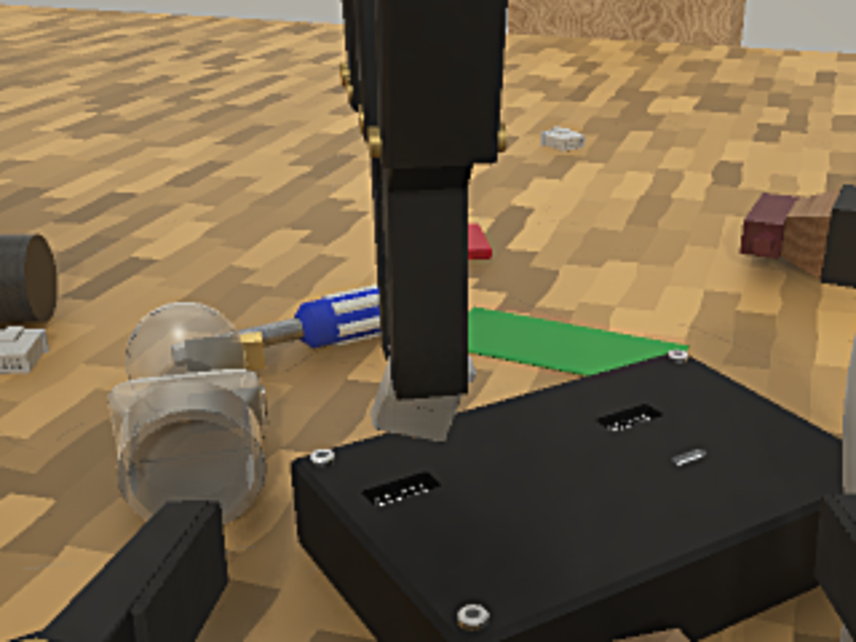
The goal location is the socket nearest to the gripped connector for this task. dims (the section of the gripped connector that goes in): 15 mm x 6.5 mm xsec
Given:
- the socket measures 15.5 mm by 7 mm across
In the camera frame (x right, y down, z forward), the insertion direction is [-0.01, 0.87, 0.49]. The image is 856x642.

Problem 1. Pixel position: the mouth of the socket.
x=401, y=488

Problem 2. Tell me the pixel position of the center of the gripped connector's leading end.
x=407, y=427

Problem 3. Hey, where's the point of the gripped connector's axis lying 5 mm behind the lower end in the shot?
x=414, y=407

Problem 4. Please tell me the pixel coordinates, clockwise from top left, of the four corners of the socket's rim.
x=360, y=491, x=426, y=470, x=442, y=485, x=375, y=507

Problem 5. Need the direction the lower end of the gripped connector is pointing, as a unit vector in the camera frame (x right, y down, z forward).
[-0.35, 0.80, 0.49]

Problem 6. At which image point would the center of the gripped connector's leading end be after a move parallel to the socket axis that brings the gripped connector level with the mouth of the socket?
x=409, y=485

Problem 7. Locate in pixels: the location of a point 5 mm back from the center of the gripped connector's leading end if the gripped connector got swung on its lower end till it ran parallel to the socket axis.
x=406, y=405

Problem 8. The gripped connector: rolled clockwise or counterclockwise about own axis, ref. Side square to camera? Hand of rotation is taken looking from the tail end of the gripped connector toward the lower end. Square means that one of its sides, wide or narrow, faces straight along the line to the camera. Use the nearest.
Counterclockwise

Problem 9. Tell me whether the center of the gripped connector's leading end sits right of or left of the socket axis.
Right

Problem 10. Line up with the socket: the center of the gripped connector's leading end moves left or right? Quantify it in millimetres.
Left, 1.7 mm

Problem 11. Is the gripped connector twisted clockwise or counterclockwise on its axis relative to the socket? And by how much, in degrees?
Clockwise, 19.9°

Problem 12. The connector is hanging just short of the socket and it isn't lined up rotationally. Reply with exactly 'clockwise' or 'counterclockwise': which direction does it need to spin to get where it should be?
counterclockwise
